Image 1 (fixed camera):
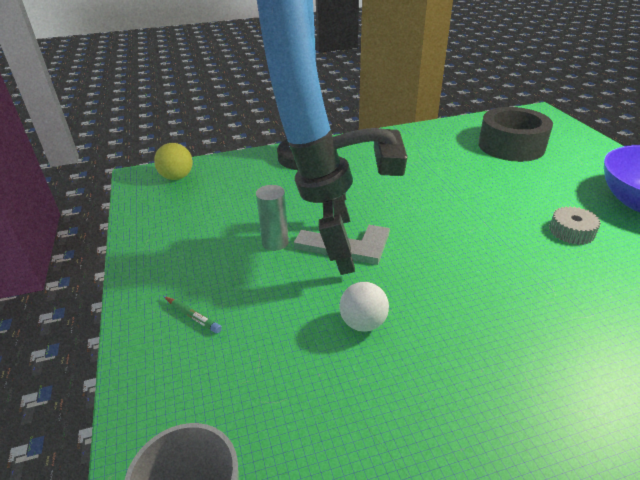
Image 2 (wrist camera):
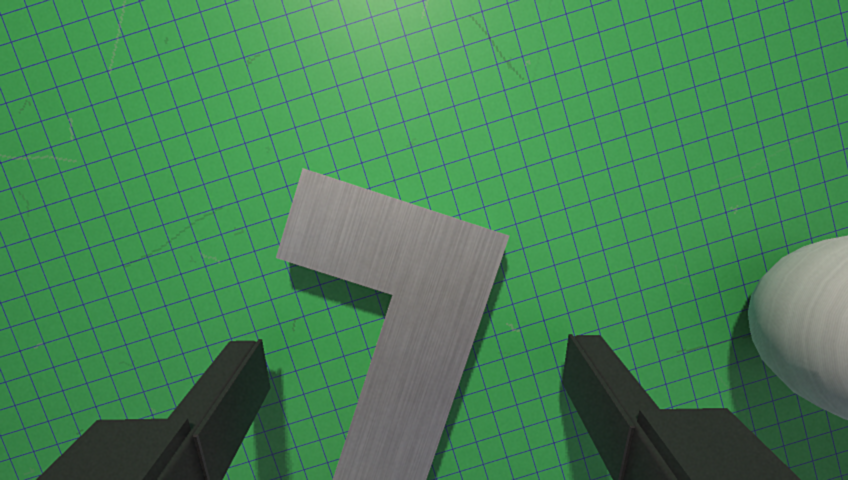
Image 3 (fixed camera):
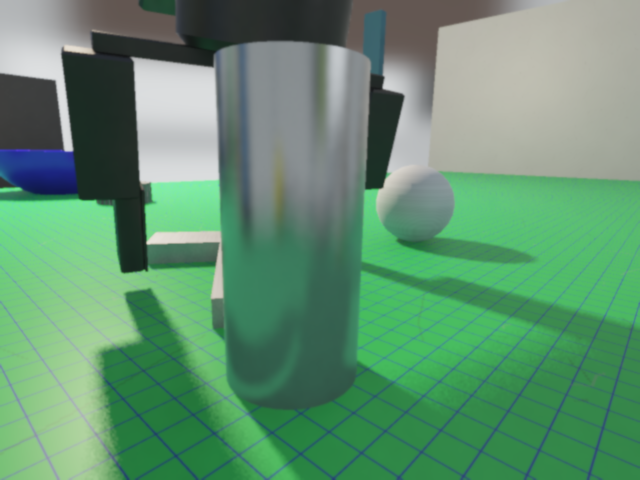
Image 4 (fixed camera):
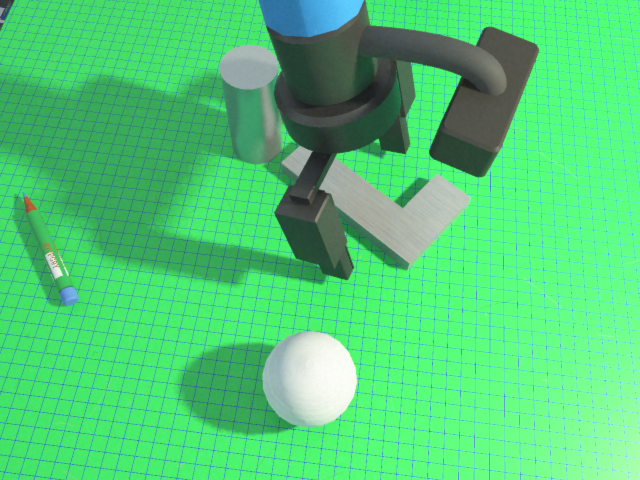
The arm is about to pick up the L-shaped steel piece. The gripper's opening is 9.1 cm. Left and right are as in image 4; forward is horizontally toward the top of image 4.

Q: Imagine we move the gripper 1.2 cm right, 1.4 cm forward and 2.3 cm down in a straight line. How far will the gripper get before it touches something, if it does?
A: About 1.0 cm
